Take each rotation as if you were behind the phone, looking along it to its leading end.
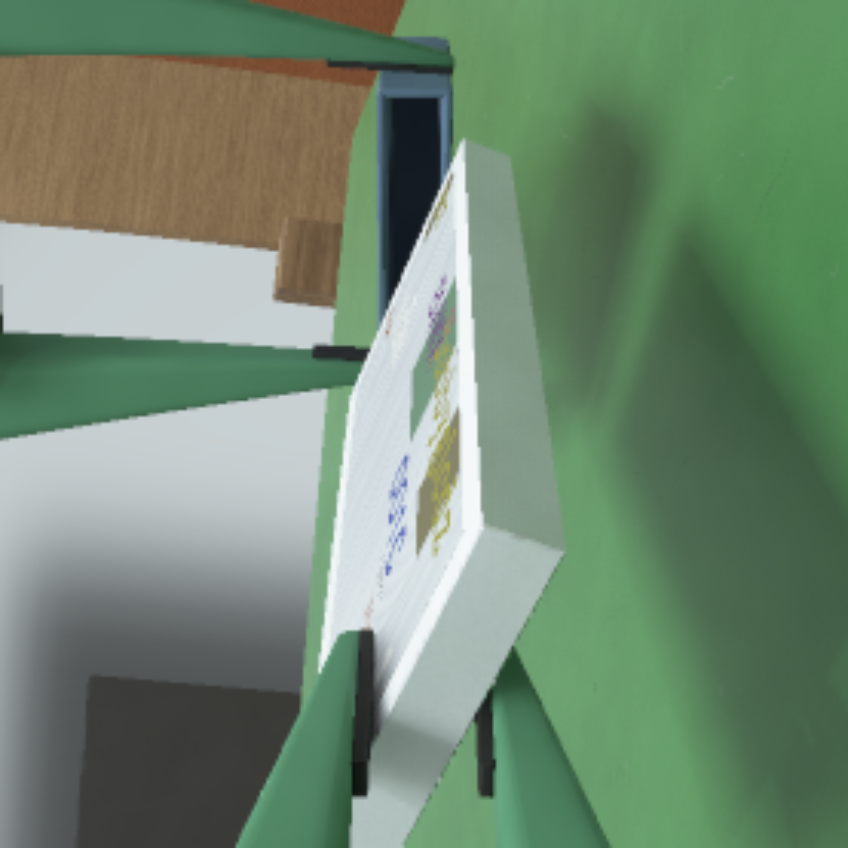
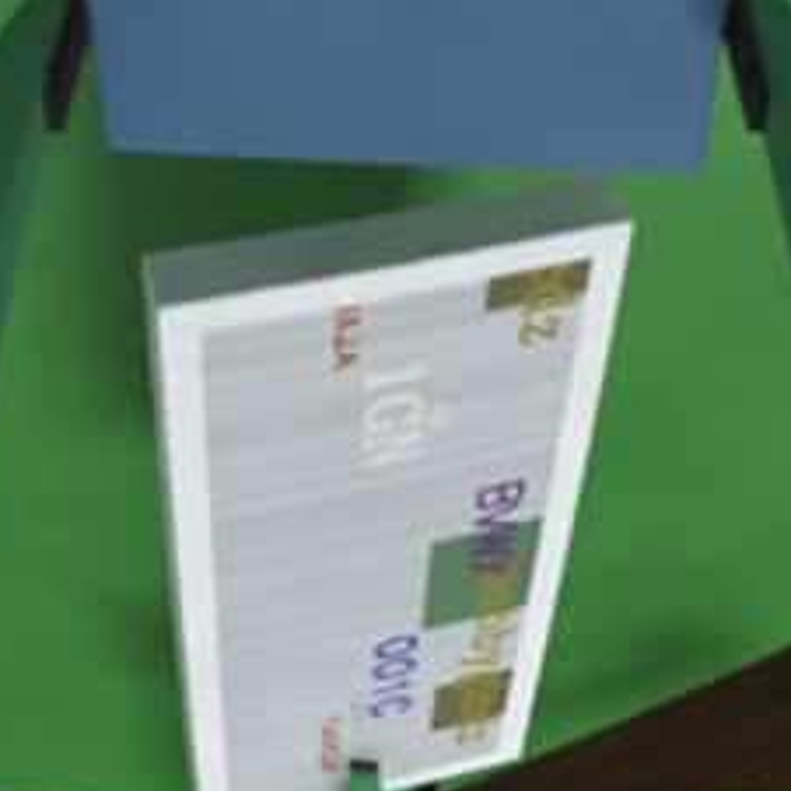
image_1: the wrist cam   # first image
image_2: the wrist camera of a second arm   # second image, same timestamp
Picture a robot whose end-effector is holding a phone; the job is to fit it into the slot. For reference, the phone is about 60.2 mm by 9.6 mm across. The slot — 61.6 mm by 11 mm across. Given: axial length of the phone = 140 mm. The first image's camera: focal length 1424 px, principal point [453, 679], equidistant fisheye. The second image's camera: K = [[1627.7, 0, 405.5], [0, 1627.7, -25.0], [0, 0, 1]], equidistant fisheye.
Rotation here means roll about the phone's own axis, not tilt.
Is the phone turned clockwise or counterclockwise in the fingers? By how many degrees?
Clockwise, 21.8°

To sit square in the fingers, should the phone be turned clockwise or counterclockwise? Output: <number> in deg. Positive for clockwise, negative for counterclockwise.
-21.8
